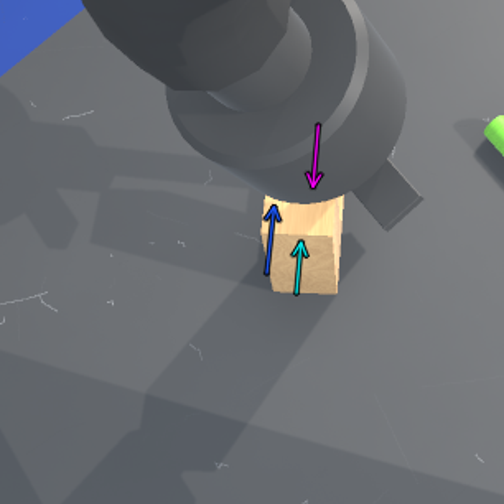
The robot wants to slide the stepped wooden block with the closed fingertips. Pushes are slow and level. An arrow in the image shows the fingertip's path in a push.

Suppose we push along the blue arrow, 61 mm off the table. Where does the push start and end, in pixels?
From (266, 273) to (274, 206)

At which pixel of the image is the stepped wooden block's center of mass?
(305, 226)

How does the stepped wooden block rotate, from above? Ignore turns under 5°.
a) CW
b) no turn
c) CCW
a
